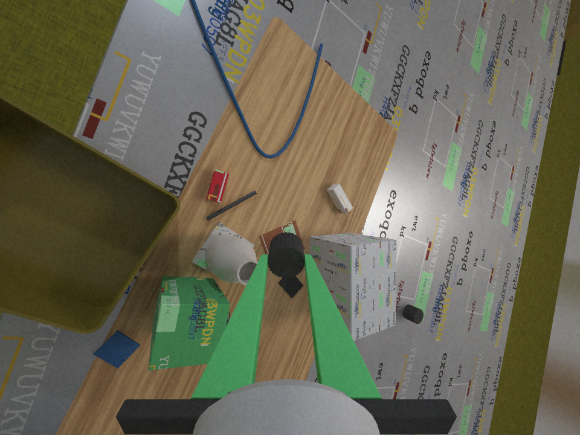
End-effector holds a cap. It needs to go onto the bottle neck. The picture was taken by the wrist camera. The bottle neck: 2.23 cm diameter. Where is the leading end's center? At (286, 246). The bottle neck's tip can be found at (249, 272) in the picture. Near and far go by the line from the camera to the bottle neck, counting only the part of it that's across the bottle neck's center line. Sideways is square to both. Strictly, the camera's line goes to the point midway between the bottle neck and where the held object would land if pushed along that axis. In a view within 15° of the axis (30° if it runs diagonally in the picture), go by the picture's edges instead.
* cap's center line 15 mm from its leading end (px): (286, 257)
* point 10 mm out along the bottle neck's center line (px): (253, 276)
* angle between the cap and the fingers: 0.0°
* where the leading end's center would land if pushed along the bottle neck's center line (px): (275, 242)
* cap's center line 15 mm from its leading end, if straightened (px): (295, 250)
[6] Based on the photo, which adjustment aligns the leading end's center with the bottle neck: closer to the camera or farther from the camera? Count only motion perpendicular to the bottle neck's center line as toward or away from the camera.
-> closer
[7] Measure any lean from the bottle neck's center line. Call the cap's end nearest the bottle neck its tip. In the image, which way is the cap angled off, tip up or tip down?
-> Tip up
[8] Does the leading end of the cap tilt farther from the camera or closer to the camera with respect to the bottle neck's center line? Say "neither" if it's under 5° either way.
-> farther
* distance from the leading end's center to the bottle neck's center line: 33 mm
